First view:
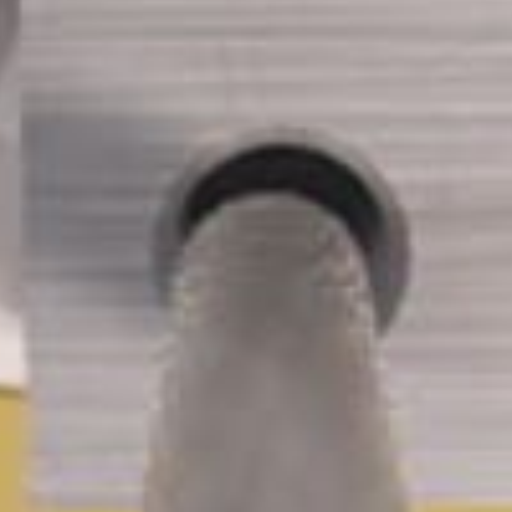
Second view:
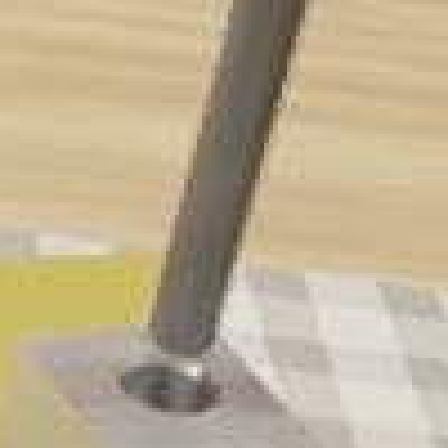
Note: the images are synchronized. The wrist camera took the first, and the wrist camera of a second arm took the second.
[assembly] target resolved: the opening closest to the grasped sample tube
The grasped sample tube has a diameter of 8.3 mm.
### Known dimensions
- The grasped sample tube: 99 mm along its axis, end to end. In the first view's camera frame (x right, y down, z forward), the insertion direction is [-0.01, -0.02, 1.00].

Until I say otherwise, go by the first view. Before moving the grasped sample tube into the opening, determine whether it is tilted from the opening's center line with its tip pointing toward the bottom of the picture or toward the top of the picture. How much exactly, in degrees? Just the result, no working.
2° down

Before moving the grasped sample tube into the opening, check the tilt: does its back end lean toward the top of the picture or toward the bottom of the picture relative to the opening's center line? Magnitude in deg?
2° up

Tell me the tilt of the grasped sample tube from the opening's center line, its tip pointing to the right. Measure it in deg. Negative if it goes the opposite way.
0

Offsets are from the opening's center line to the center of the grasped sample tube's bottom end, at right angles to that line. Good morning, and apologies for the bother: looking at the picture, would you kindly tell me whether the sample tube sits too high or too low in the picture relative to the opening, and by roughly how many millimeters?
Too low, by 0.6 mm
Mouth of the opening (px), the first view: [281, 255]
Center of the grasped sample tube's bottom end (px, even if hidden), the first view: [271, 287]
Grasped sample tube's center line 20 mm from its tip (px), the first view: [272, 364]
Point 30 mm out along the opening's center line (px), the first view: [285, 392]
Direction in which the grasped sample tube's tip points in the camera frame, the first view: [-0.01, 0.01, 1.00]
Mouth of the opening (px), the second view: [167, 384]
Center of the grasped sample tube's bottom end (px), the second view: [176, 346]
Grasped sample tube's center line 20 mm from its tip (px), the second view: [218, 191]
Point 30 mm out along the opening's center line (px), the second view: [226, 145]
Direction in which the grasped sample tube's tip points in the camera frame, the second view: [-0.12, 0.89, 0.45]
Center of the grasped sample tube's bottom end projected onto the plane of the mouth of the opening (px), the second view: [168, 380]
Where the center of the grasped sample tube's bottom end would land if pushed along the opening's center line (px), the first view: [271, 269]

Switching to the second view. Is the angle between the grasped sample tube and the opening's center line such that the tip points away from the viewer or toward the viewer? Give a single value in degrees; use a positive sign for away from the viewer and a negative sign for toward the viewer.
1
